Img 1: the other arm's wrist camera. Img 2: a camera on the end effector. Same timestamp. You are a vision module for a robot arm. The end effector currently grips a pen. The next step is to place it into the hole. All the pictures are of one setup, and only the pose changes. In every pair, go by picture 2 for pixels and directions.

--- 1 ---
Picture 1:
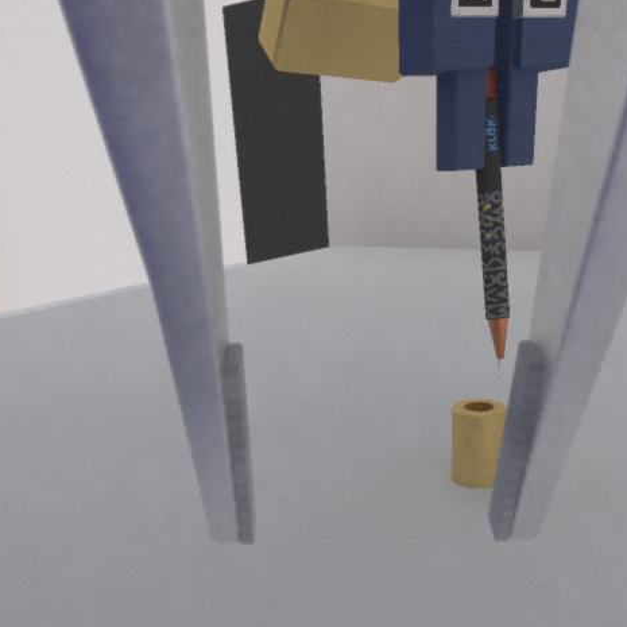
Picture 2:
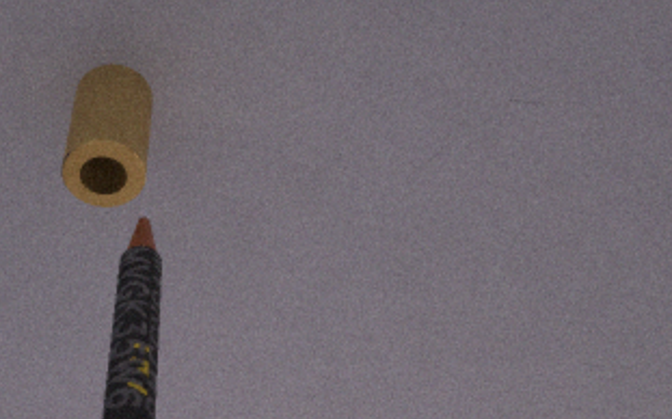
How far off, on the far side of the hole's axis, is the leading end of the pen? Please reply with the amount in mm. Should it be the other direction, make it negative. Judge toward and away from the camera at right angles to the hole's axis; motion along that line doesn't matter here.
-1.5

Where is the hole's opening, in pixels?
(103, 176)

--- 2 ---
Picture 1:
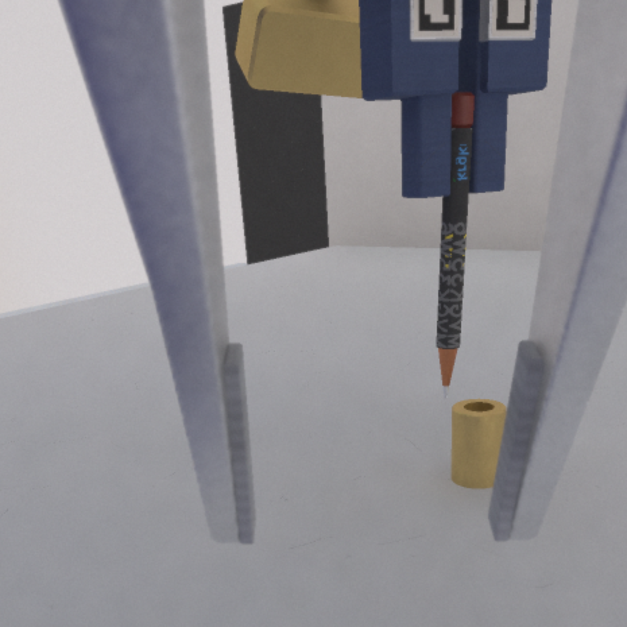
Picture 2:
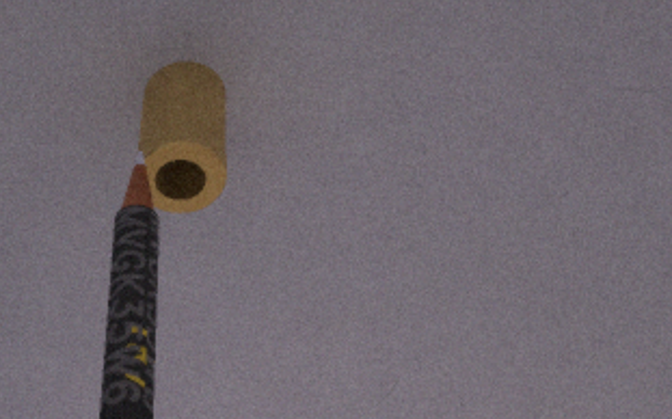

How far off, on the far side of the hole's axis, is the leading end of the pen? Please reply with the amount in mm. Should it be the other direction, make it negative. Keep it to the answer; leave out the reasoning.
-8.9

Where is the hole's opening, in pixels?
(180, 180)

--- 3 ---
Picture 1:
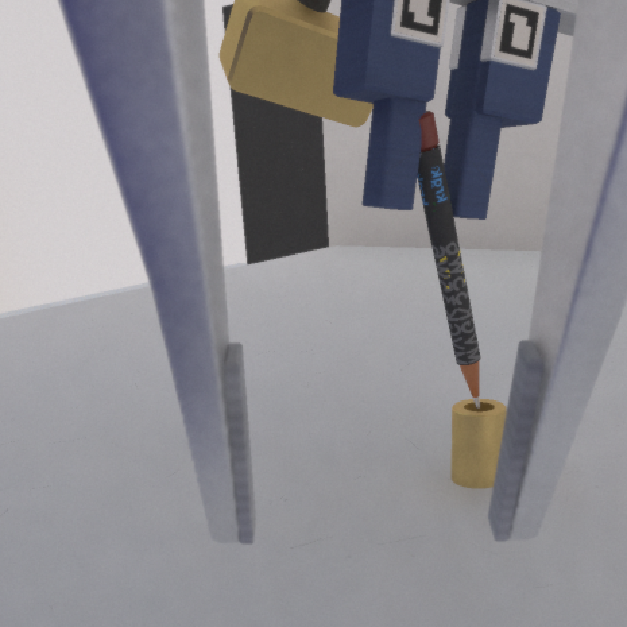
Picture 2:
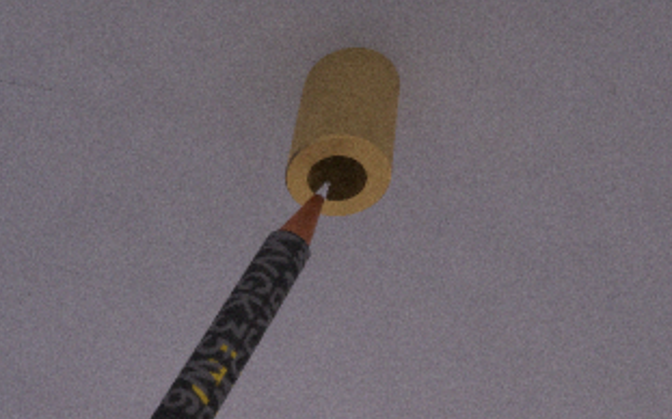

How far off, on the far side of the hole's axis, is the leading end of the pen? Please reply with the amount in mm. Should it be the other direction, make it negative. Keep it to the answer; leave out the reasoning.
1.1

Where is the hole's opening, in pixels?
(336, 179)
